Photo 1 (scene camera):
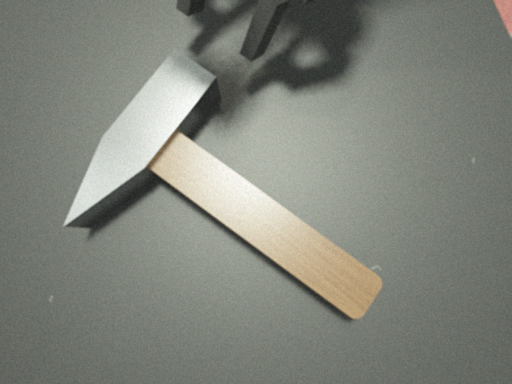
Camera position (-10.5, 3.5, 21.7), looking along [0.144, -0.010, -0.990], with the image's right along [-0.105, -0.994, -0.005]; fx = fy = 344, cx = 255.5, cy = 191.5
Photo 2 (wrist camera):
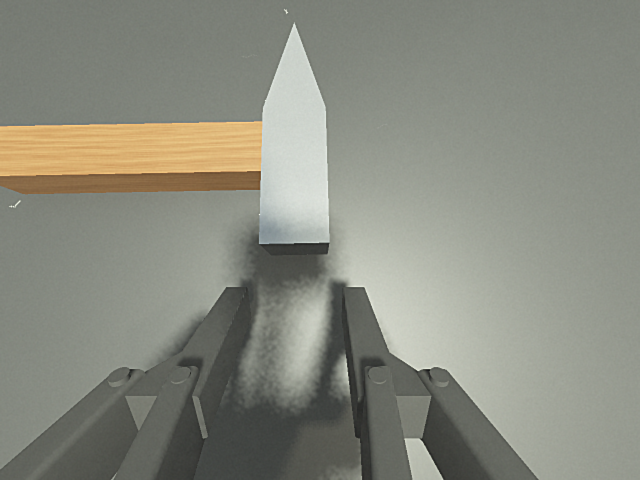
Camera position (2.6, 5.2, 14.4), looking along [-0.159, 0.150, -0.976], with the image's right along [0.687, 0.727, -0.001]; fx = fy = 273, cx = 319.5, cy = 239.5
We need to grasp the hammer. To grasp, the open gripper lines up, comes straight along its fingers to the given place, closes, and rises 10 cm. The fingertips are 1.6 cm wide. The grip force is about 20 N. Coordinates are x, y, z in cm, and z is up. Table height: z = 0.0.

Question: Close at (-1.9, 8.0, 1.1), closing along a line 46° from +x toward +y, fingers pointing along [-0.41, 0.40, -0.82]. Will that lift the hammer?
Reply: Yes
